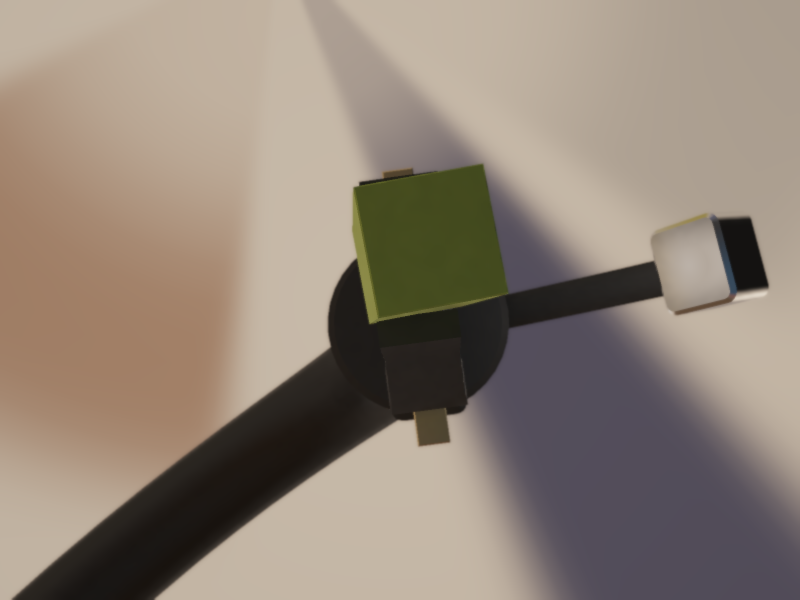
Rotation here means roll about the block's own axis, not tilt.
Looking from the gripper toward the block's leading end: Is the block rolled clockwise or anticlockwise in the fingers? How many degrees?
Clockwise, 4 degrees
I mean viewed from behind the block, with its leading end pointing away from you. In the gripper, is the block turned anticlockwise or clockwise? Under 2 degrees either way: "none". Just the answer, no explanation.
Clockwise
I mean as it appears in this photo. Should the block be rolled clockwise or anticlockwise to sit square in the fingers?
Clockwise
